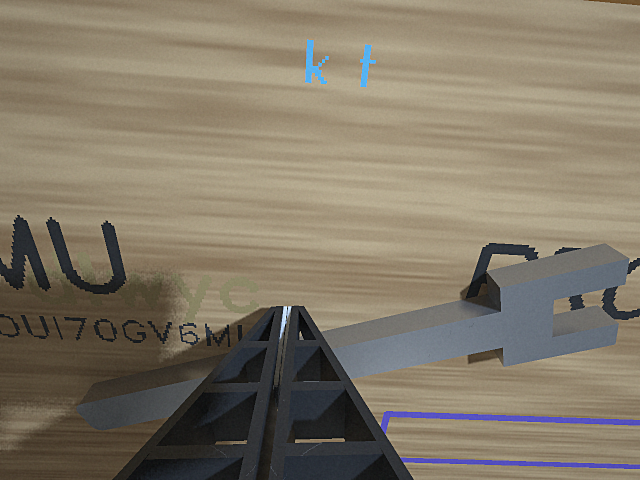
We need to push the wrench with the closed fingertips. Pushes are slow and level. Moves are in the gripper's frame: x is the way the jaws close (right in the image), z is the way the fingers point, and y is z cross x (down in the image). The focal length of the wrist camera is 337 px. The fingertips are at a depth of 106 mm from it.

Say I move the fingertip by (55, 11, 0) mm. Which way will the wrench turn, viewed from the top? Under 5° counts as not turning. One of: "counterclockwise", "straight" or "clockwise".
clockwise

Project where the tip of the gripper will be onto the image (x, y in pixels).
(456, 339)

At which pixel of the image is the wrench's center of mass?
(351, 351)
